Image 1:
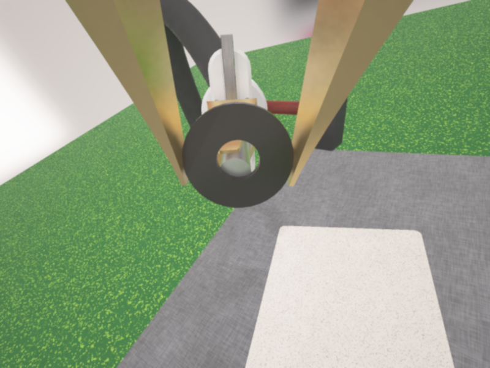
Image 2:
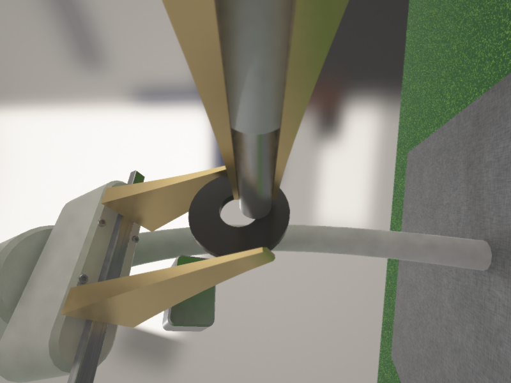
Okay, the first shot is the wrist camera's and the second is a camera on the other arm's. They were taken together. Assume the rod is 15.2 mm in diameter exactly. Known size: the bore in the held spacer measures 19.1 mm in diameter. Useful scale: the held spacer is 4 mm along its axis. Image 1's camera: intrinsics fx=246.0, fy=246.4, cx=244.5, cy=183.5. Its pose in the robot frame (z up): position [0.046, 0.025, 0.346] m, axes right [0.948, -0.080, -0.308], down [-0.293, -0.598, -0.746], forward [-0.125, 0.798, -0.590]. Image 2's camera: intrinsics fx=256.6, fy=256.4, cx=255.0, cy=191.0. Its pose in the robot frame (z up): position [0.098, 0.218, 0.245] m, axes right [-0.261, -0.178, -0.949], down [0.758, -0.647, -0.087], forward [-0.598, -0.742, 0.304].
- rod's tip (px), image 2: [255, 205]
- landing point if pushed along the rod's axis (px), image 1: [238, 157]

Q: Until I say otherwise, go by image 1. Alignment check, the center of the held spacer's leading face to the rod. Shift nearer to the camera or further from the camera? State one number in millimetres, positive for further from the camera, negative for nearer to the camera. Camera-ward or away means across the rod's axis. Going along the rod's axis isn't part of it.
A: 8.1

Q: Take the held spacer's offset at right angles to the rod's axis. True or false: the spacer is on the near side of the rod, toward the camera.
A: True

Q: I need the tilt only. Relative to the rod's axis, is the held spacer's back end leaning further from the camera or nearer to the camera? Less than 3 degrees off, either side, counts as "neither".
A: neither

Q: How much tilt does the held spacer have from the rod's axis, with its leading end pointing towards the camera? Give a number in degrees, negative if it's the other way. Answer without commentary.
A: 0.8
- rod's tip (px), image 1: [235, 173]
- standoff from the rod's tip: 0.5 mm
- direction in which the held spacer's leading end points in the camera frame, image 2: [-0.01, -0.62, -0.79]
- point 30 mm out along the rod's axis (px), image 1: [234, 207]
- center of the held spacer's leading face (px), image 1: [238, 157]
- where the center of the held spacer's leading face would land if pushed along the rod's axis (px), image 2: [239, 209]
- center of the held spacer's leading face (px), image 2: [239, 209]
